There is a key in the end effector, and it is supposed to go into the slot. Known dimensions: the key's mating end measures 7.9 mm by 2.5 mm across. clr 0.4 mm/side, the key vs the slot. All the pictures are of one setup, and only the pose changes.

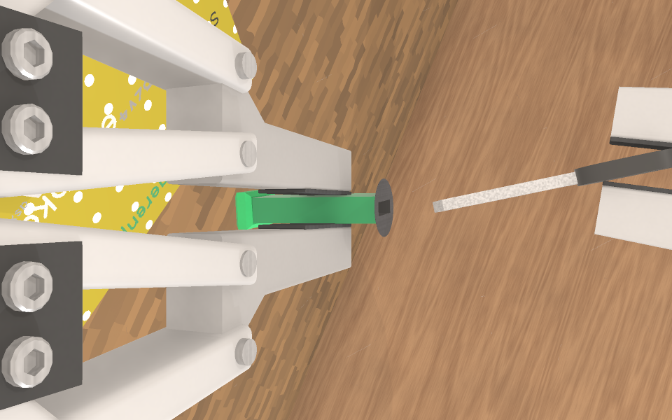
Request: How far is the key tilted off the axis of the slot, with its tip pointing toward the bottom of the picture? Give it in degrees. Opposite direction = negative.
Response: 11.0
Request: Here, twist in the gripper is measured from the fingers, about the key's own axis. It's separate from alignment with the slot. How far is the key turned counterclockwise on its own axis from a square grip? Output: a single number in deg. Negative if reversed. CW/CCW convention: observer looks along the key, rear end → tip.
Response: 0.3
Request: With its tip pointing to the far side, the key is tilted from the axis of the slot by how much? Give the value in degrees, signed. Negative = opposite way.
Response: 1.1

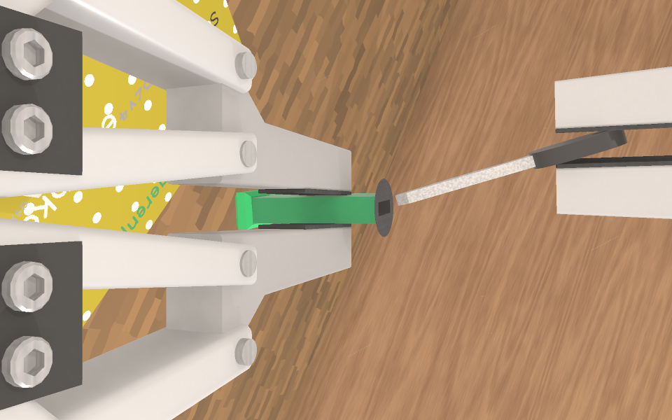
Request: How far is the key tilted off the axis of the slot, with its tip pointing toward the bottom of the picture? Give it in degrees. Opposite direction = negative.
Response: 15.8
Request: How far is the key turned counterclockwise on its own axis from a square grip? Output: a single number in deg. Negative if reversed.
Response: -3.6
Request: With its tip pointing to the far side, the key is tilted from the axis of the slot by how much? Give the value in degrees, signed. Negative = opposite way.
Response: -9.5

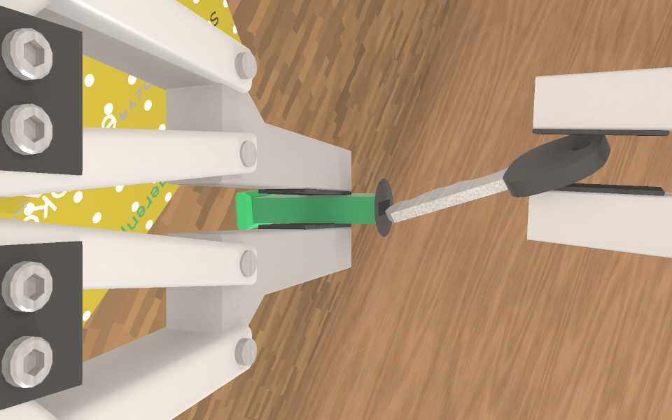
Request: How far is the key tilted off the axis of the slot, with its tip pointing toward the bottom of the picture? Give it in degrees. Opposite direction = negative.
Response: 14.2
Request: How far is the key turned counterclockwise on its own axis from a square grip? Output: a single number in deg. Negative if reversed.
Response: 22.5
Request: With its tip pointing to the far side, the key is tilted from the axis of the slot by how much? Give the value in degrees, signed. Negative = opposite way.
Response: 15.8

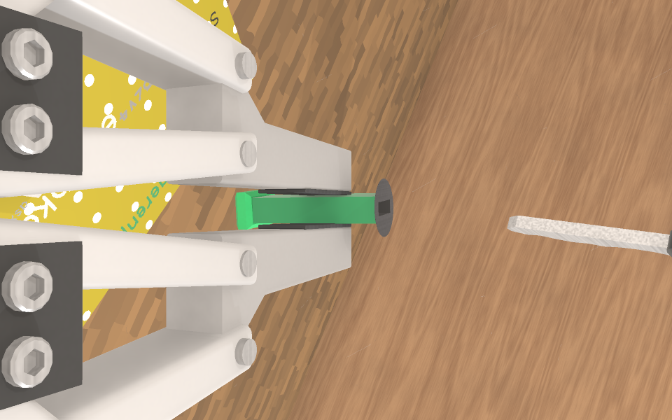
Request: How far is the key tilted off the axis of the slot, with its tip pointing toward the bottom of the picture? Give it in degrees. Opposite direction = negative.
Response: -6.9
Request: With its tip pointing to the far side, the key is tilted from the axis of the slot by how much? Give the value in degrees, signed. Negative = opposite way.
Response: 16.6

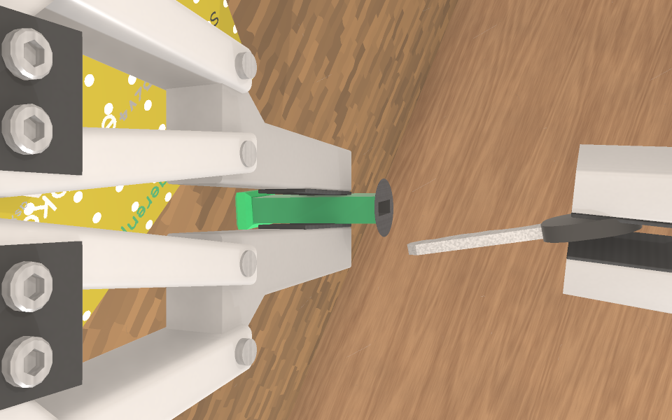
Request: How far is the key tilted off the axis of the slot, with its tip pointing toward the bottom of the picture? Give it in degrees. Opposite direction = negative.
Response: 8.5
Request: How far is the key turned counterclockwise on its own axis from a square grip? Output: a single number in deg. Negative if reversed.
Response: -26.7
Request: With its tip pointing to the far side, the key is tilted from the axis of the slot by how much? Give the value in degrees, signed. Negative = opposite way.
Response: 3.1

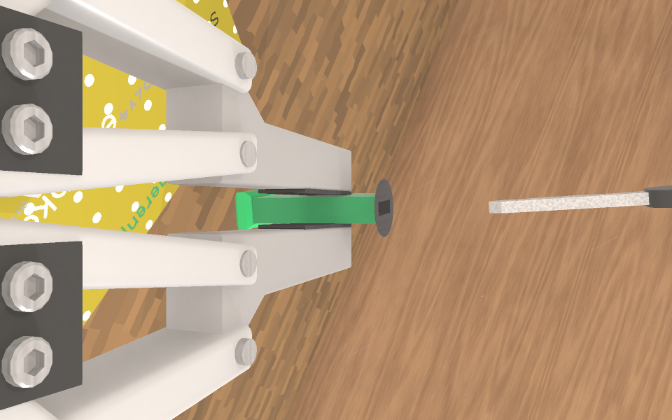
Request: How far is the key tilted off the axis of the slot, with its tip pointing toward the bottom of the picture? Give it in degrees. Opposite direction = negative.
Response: 3.2
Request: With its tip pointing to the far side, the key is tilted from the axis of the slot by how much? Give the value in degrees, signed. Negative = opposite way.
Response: -3.2

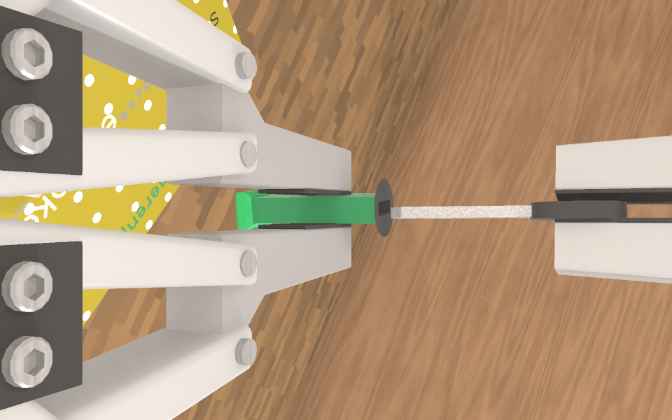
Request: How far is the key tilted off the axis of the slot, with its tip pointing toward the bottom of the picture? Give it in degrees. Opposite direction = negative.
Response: 0.4
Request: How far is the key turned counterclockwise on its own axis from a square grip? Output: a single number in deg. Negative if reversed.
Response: 8.7
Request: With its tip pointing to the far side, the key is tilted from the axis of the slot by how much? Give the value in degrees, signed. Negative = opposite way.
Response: -6.6

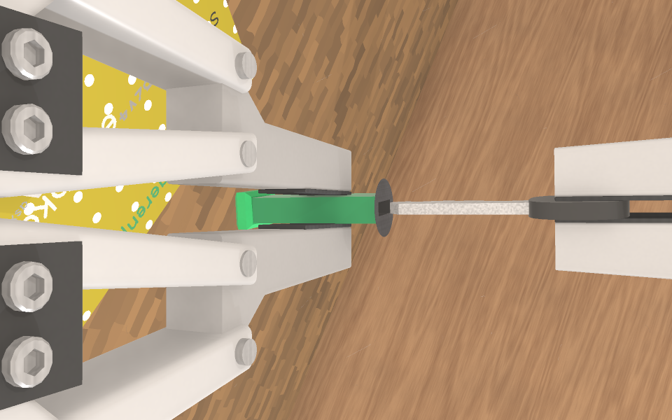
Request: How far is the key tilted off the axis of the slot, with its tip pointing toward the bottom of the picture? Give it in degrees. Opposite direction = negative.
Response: 0.0
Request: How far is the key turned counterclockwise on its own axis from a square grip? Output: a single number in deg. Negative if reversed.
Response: 0.0
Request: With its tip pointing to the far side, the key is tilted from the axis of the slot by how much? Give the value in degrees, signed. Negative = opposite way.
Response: 0.0
